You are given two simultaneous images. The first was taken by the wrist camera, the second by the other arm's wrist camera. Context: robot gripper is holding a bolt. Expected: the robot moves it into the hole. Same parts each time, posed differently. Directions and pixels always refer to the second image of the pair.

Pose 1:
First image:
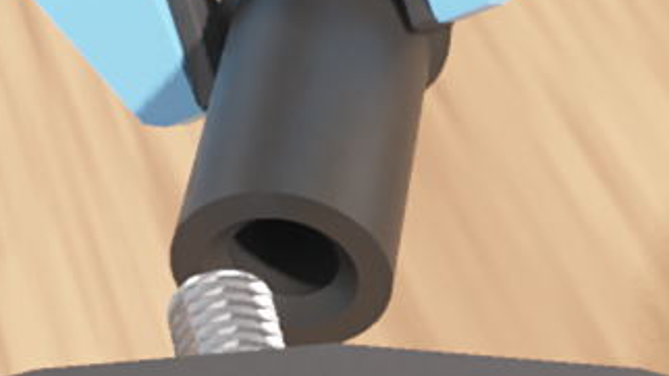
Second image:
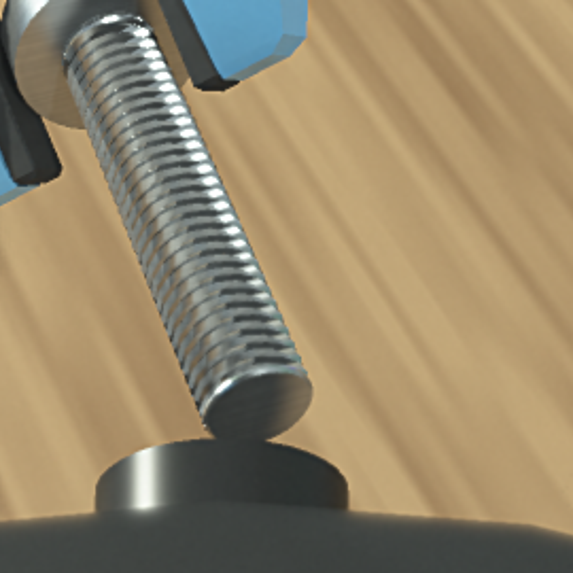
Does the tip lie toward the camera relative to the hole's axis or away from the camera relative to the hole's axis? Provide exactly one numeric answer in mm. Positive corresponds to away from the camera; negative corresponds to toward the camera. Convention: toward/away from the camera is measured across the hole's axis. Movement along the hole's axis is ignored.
-3
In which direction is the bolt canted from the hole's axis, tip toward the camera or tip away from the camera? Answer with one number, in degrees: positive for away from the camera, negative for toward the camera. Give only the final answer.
-11.0
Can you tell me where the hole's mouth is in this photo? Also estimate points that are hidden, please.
(221, 495)
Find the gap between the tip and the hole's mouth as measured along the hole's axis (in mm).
5 mm

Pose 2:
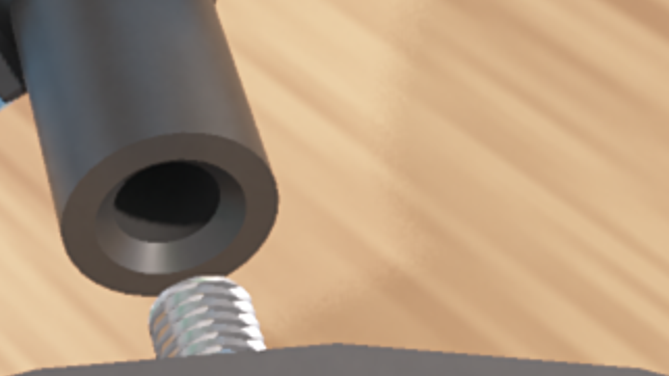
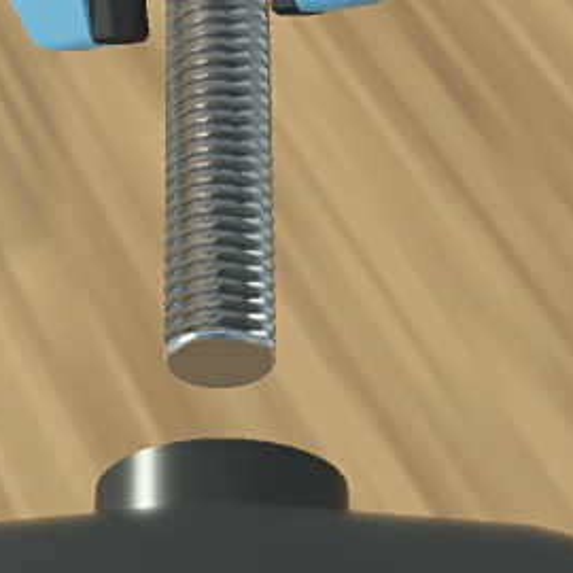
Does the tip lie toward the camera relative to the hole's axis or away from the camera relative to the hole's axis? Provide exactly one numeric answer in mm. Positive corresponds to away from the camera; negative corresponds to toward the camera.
0
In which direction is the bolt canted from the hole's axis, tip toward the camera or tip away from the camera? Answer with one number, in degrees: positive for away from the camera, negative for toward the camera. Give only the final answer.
0.0
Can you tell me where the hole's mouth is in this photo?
(221, 495)
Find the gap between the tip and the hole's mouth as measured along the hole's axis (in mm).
10 mm

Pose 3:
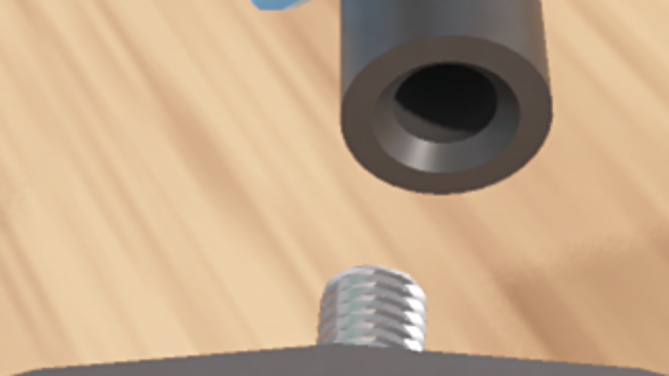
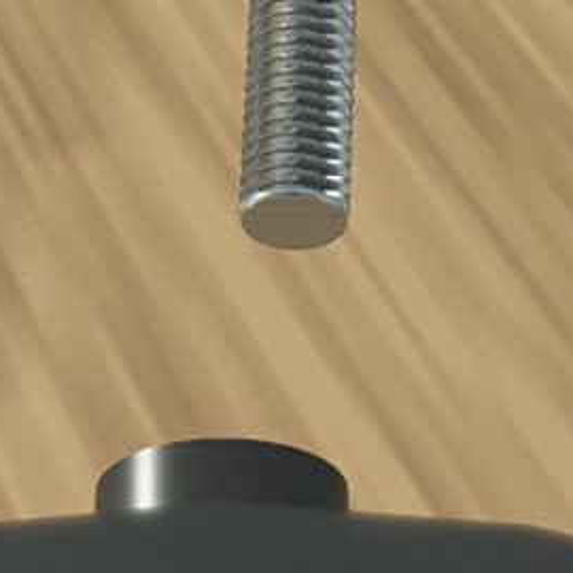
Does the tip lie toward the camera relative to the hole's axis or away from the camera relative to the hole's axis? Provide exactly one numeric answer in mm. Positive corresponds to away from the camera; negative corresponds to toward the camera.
-3
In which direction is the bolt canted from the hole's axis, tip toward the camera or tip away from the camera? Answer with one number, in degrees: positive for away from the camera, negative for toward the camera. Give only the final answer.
2.0
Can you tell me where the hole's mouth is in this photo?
(221, 495)
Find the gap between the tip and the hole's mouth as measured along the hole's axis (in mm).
19 mm

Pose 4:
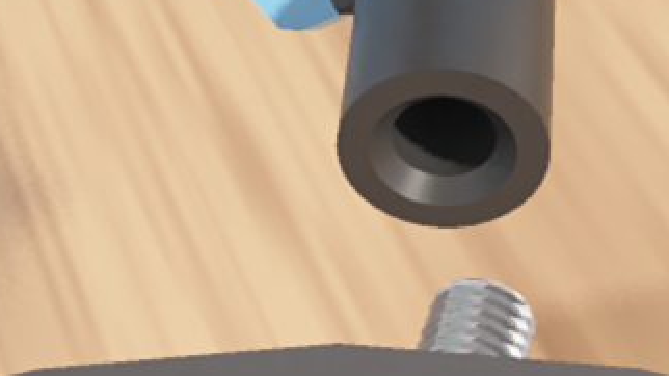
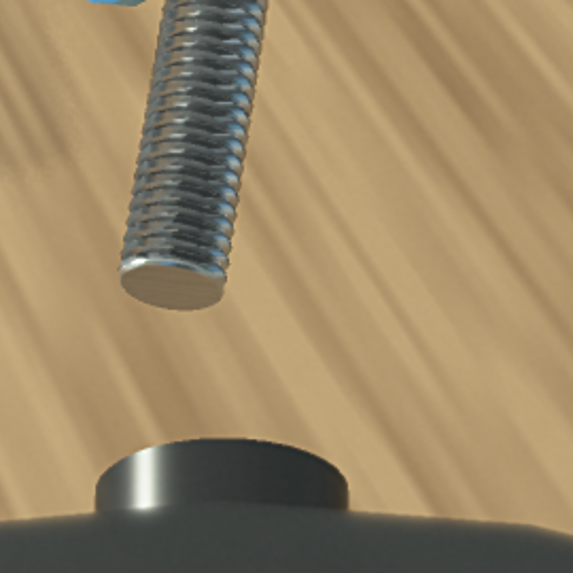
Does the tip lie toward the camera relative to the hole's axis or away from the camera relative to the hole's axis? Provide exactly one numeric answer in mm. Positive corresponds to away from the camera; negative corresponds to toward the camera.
2
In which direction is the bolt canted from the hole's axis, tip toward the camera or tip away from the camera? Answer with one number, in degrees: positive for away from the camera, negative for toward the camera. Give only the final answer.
5.9
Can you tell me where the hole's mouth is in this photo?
(221, 495)
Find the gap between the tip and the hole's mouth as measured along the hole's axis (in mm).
17 mm

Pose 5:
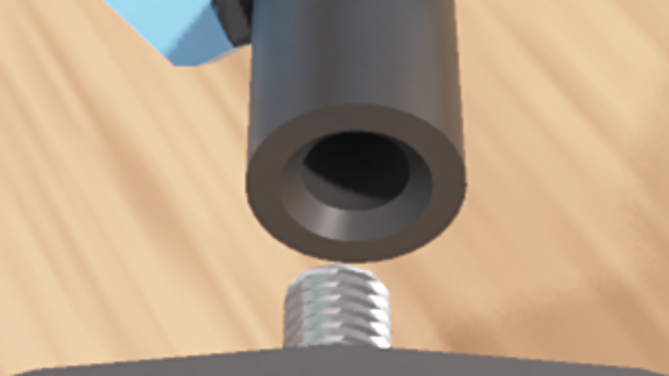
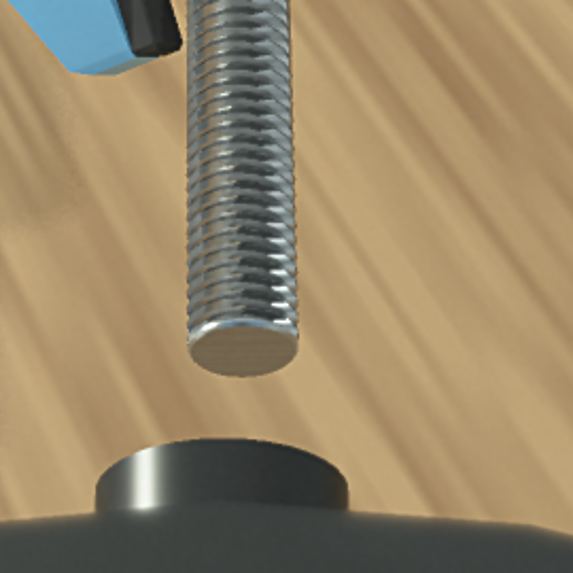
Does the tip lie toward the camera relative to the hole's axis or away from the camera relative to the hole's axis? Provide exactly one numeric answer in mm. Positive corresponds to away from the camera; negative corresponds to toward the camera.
0
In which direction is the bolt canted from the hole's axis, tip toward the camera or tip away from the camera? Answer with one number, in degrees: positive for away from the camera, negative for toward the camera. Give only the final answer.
0.0
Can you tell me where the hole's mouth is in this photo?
(221, 495)
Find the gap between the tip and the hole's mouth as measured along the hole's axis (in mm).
11 mm

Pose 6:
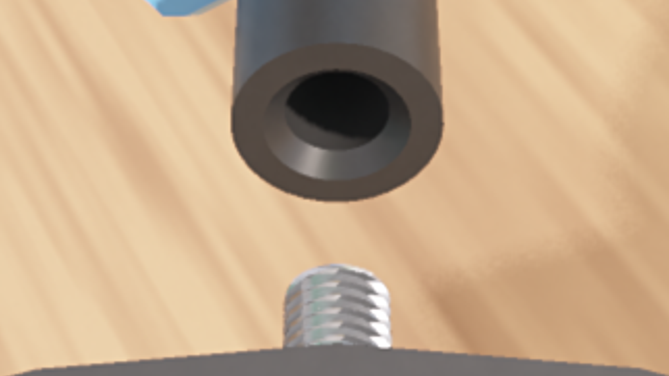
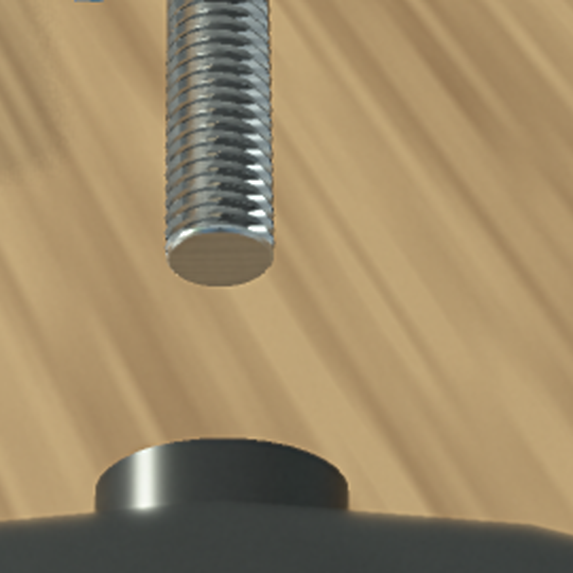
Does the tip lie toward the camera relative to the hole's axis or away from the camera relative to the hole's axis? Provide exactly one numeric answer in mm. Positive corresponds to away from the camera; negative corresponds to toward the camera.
0
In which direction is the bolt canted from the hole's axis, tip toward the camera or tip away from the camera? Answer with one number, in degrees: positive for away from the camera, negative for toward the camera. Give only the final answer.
0.0
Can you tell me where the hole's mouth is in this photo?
(221, 495)
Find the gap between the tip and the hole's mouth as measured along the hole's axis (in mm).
18 mm
